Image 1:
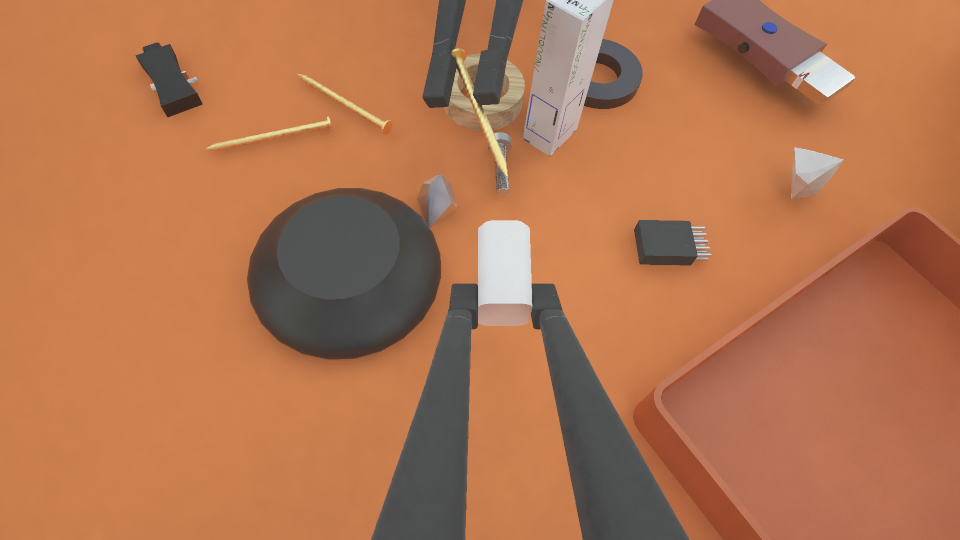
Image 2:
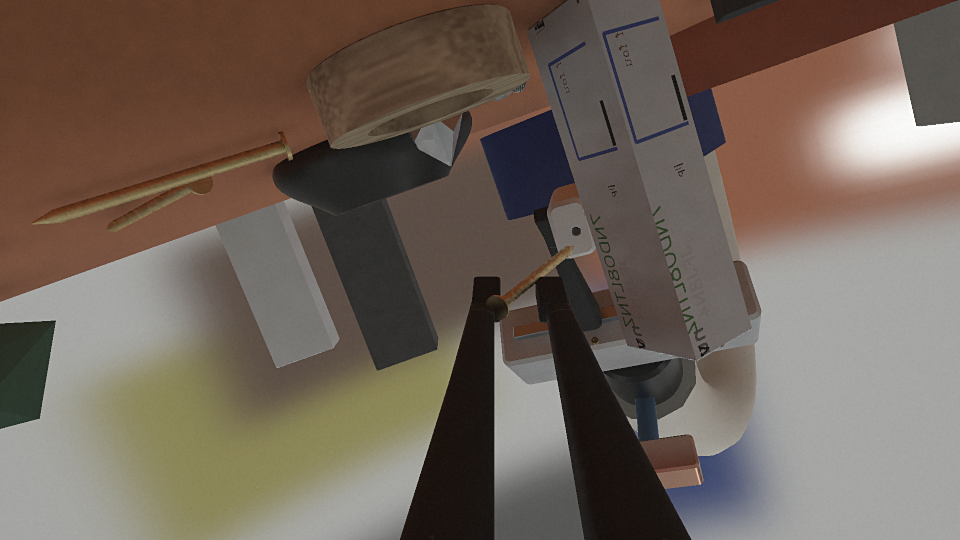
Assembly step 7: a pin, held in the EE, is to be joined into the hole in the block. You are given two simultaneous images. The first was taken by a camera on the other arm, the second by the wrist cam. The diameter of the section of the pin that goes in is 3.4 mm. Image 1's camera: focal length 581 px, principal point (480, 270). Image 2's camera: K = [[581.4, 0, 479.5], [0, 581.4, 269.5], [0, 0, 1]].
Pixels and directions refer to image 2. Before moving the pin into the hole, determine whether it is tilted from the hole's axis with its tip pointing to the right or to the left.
right
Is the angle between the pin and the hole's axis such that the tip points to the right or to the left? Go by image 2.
right
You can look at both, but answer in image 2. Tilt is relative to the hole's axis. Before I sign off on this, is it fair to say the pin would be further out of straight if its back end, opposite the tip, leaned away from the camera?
Yes
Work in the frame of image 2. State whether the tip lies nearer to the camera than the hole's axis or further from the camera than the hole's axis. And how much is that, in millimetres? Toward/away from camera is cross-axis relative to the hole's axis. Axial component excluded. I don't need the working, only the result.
nearer, 1 mm
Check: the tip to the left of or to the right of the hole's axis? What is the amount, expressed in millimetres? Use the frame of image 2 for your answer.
0 mm
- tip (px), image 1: (506, 176)
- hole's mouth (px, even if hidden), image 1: (507, 233)
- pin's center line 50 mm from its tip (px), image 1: (463, 73)
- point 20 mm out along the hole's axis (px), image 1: (506, 179)
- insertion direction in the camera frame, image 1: [0.00, 0.93, -0.36]
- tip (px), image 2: (573, 246)
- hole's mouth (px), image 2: (575, 231)
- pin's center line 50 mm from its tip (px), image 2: (511, 296)
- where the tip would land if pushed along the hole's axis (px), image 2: (575, 228)
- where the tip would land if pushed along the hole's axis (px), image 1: (508, 234)
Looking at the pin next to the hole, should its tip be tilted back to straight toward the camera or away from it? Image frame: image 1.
Its tip should be tilted back away from the camera.
